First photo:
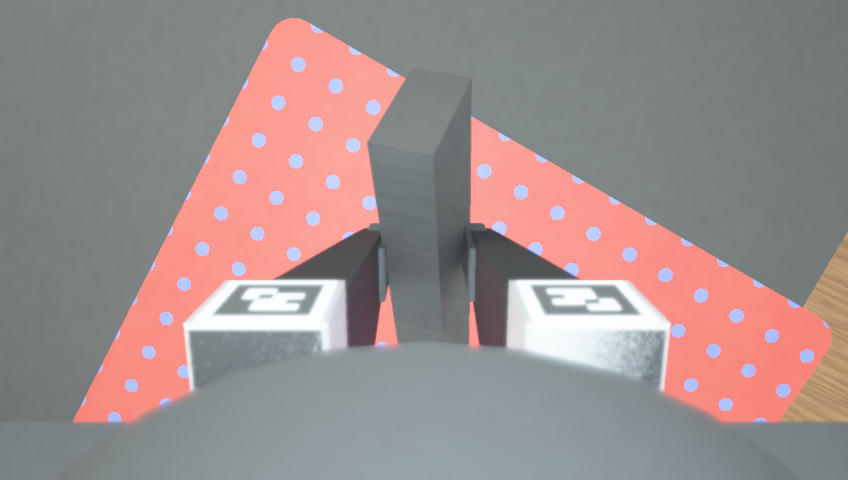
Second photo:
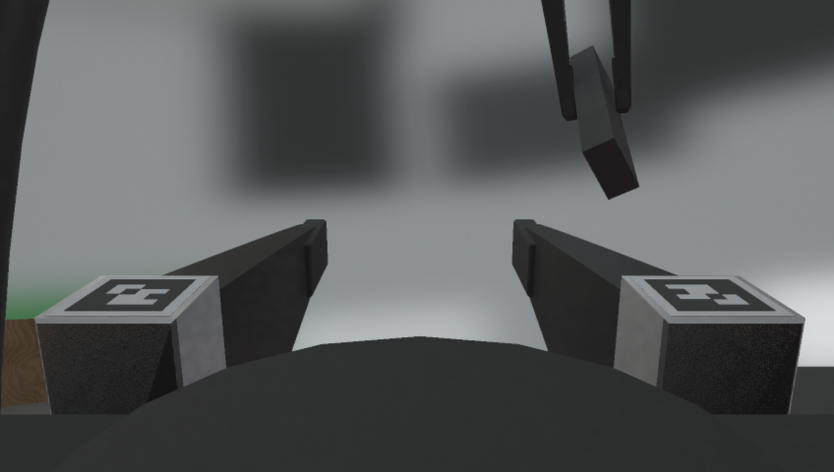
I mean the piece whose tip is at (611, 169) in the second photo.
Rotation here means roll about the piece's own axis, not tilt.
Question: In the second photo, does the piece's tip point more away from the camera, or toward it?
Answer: Toward
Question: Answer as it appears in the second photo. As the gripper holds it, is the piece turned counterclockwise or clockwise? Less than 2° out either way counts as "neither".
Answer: Counterclockwise
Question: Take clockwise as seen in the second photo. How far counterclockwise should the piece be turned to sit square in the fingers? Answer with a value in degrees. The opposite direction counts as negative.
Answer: -19
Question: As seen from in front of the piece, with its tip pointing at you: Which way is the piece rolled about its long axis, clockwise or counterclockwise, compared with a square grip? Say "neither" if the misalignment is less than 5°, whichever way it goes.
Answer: Counterclockwise
